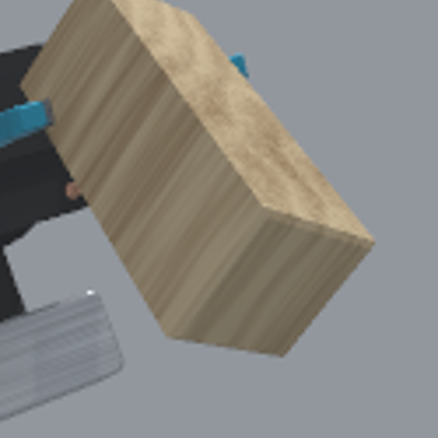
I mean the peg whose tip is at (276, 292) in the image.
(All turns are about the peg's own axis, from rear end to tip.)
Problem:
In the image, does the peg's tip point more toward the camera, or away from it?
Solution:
Toward
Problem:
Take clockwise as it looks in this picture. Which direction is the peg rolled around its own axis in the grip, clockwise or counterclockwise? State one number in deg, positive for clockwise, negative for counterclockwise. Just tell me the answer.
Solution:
32
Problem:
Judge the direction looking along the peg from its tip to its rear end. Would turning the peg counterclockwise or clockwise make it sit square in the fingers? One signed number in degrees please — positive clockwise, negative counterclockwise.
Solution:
-32
